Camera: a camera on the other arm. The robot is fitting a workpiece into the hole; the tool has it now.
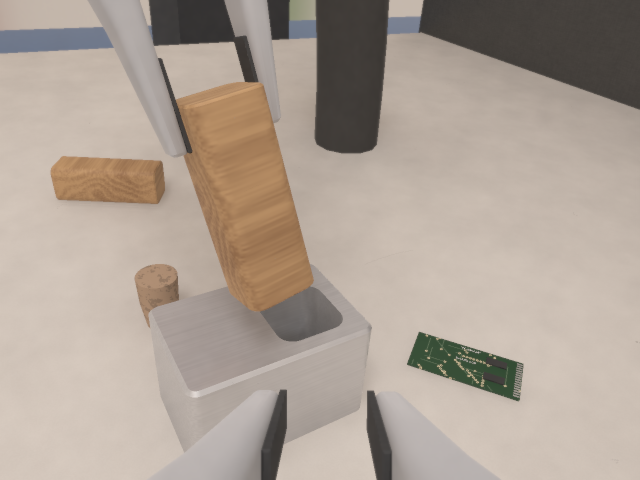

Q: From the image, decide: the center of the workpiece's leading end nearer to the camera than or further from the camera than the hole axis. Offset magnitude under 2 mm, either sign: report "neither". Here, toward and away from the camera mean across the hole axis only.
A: nearer

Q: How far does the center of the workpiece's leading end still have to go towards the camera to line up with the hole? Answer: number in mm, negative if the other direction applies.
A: -17.4

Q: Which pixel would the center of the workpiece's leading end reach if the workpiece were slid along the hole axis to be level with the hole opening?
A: (271, 334)

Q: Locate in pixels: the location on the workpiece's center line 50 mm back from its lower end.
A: (241, 187)

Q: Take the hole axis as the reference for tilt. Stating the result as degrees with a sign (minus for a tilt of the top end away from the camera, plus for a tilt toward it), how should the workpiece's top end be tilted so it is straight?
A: +8.1°

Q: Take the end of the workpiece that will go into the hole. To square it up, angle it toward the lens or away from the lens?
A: Away from the lens

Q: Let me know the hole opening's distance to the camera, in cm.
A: 27.9 cm

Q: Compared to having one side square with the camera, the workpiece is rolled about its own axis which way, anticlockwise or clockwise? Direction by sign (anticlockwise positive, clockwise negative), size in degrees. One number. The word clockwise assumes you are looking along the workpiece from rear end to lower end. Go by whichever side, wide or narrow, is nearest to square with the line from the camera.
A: 20.3

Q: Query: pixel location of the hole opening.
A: (300, 312)

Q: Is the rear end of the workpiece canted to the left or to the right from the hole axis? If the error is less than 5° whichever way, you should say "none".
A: left

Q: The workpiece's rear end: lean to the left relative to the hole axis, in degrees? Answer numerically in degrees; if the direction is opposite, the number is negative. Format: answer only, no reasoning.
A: 15.6

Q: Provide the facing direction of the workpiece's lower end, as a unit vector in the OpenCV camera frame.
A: [0.22, 0.88, 0.41]

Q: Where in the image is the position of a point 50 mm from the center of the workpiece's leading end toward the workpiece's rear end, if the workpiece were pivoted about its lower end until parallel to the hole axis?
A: (272, 191)

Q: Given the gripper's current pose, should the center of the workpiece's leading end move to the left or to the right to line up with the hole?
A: right

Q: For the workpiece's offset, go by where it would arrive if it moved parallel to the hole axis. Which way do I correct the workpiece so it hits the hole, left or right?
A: right

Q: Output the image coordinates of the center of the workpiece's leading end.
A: (271, 287)

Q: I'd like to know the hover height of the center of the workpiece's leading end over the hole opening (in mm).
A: 29.3 mm
